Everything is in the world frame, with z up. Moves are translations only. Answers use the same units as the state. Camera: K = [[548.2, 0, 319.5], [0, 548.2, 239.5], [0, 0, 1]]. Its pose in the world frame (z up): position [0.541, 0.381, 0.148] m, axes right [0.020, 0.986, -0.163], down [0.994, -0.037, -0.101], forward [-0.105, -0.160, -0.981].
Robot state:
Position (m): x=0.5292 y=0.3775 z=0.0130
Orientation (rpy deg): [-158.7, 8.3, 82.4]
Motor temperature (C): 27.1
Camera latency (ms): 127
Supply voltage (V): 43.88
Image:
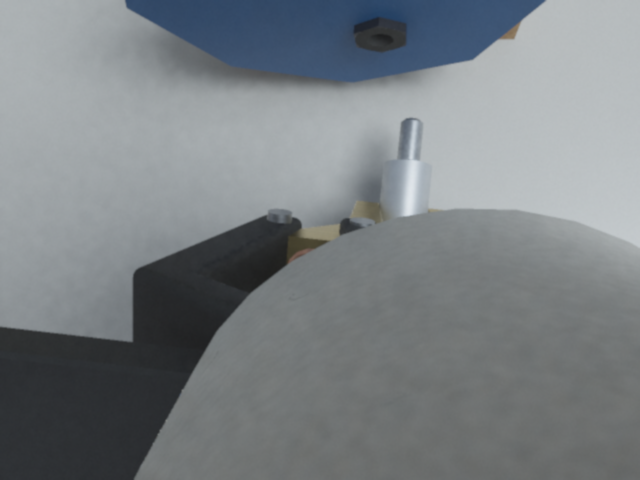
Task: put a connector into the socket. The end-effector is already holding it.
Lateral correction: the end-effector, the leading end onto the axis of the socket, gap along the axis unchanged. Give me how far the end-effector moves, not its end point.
x=-0.0005 y=-0.0072 z=0.0166
